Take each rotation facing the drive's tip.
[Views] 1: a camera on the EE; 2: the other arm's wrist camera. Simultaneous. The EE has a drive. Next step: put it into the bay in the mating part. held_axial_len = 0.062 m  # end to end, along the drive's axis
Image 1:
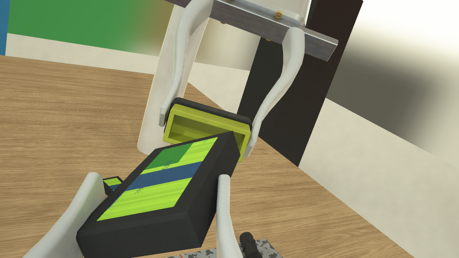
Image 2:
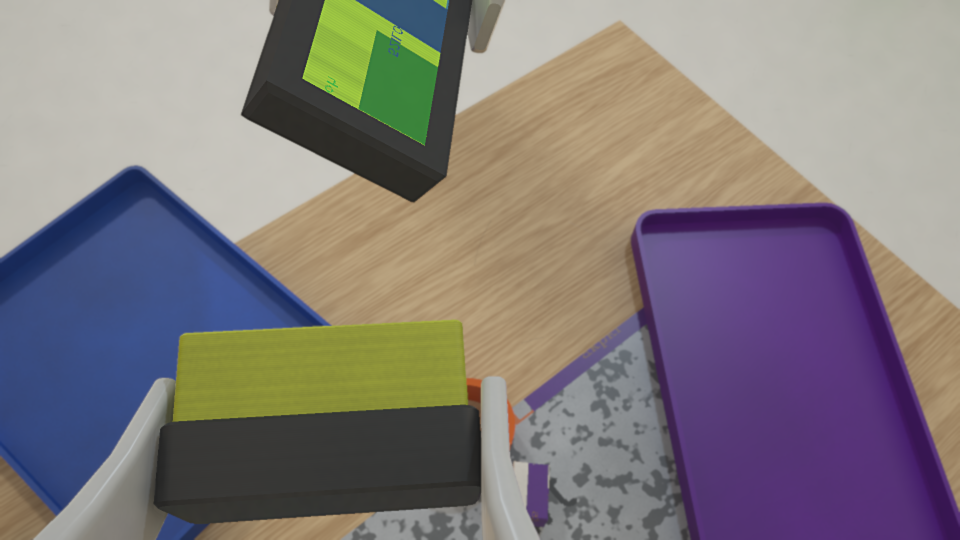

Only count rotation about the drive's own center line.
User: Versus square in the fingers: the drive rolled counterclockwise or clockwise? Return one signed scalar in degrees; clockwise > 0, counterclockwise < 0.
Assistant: 18
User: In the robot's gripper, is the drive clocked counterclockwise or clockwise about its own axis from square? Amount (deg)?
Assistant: Clockwise, 18°
